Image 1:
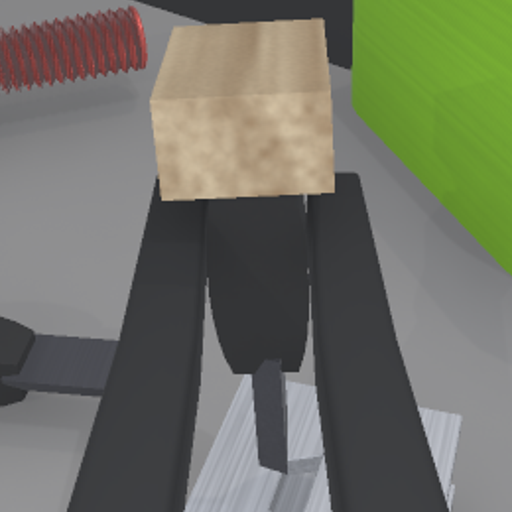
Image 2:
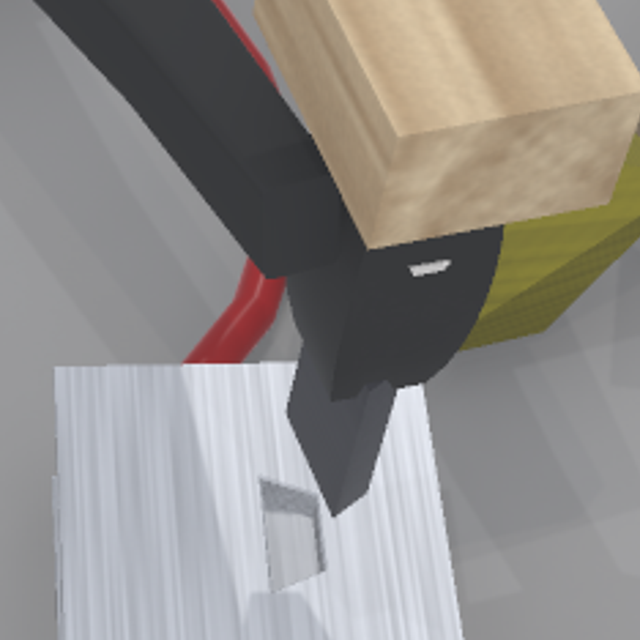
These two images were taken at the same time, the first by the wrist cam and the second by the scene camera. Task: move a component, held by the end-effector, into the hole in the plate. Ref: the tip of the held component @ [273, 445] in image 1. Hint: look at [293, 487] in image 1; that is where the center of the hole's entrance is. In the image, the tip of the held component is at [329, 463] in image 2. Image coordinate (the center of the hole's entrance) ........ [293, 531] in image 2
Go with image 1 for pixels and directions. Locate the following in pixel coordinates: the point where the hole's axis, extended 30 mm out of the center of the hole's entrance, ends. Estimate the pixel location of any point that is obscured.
[291, 342]
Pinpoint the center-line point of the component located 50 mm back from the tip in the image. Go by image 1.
[251, 146]
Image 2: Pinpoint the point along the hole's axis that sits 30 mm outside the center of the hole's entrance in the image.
[316, 316]
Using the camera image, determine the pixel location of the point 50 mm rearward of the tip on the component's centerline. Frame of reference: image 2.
[426, 103]
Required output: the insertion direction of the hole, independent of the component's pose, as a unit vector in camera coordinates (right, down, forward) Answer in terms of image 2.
[0.06, 0.67, 0.74]
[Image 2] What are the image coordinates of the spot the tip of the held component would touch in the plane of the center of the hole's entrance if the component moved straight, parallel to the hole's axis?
[321, 525]
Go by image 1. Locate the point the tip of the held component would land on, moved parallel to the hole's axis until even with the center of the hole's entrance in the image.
[274, 486]
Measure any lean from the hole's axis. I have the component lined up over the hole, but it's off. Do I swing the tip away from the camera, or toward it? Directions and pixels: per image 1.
Away from the camera.
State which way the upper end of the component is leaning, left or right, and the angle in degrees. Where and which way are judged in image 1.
Left, 2 degrees
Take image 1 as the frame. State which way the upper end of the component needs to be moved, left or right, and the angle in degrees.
Right, 2 degrees
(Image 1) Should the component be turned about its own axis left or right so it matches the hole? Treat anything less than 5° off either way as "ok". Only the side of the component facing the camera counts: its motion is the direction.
left
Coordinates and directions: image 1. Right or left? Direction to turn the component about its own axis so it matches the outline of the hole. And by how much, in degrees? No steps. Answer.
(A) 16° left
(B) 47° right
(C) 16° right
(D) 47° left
A
